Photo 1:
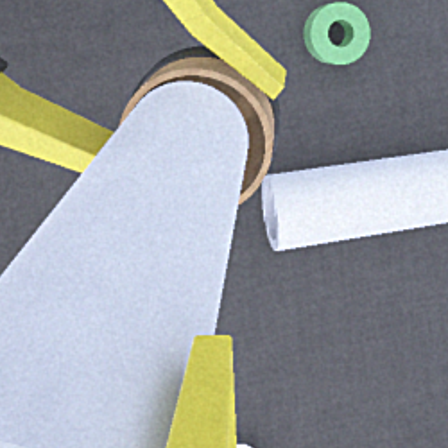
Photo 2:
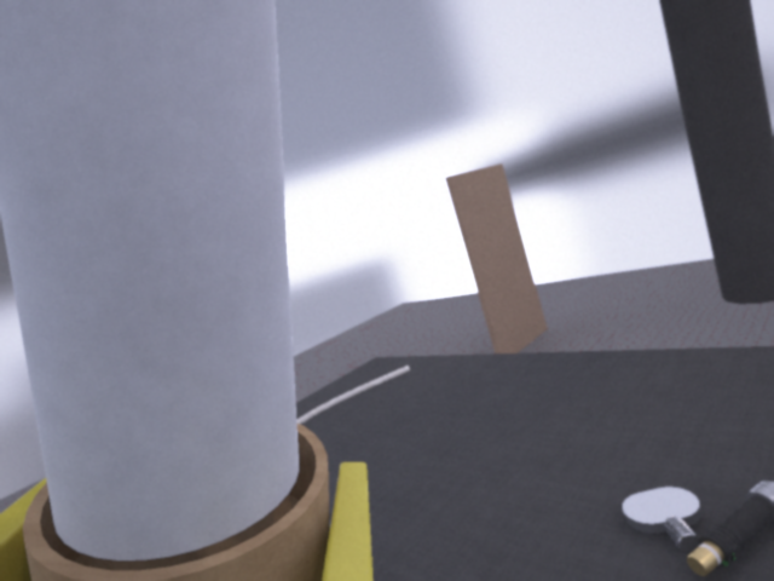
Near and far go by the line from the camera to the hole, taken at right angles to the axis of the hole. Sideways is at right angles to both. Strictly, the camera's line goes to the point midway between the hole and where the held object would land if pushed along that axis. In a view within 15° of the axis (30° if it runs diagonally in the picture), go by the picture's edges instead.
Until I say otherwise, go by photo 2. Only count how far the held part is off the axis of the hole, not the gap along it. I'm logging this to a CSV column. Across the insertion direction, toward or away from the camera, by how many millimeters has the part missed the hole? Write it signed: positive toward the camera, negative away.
2
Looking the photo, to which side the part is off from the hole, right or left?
Left
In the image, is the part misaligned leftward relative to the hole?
Yes
